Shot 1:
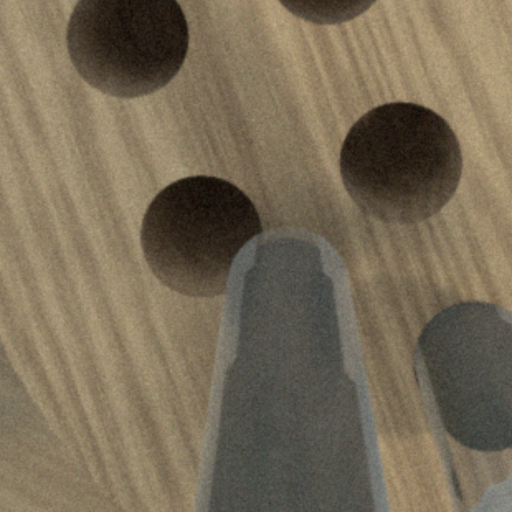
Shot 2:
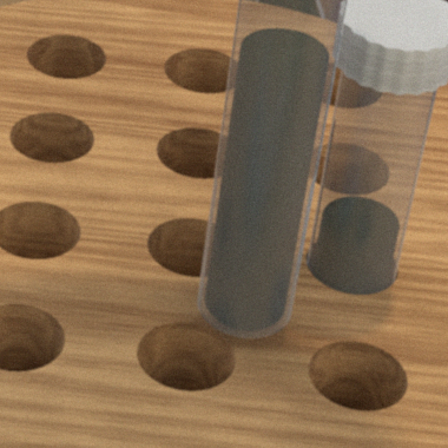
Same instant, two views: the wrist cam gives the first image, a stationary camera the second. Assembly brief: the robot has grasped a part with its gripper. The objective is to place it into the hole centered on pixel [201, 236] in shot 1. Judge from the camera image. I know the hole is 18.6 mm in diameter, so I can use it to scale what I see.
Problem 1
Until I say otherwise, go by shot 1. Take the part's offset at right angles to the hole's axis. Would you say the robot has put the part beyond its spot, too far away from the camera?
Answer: Yes
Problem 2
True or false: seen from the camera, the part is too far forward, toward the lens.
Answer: False
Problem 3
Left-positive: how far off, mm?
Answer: -14 mm
